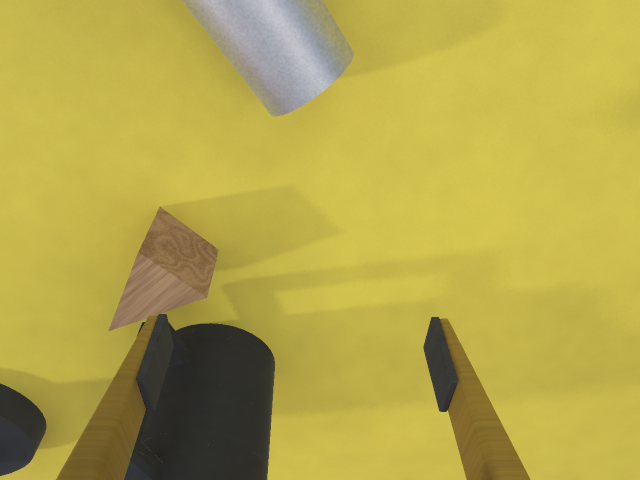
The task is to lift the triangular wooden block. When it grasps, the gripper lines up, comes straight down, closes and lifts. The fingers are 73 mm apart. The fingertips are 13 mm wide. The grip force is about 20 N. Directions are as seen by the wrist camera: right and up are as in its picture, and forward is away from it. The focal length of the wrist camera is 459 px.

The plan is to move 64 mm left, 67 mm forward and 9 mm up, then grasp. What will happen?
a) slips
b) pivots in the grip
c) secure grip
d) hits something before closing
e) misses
c
